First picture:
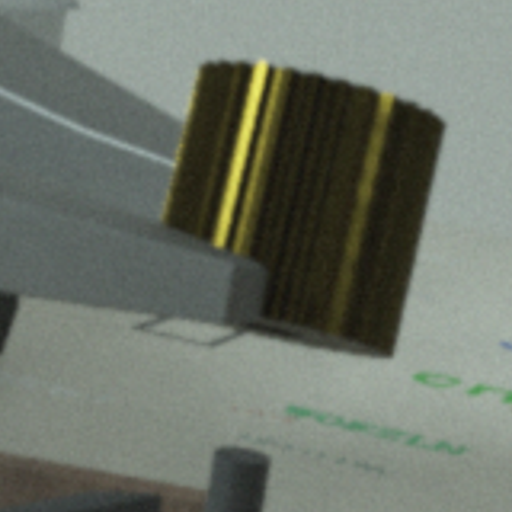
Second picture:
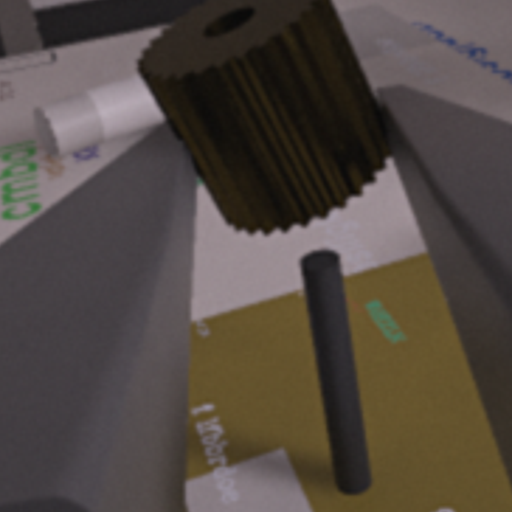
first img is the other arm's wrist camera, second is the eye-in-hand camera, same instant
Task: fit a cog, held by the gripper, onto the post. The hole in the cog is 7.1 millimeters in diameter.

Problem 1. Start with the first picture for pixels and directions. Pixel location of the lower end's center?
[268, 328]
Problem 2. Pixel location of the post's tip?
[242, 455]
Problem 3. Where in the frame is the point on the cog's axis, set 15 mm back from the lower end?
[302, 180]
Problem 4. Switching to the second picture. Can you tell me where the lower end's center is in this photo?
[306, 173]
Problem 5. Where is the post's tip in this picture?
[319, 259]
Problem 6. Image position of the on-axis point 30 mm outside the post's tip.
[288, 53]
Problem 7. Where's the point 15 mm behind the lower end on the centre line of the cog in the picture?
[258, 80]
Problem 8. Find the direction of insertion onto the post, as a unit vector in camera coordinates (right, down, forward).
[0.12, 0.92, 0.38]
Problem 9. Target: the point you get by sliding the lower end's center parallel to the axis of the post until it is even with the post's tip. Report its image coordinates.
[319, 257]
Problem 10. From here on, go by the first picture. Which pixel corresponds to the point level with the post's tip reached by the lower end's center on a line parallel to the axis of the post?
[247, 456]
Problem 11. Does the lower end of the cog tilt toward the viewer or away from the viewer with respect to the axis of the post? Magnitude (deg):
16° toward
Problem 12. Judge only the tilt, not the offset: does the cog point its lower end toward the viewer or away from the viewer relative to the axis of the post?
toward
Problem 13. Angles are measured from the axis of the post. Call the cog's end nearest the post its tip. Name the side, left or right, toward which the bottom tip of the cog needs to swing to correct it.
right
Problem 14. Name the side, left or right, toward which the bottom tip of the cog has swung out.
left
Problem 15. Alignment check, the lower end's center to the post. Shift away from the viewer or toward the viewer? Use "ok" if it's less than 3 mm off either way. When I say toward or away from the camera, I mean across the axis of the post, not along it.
ok
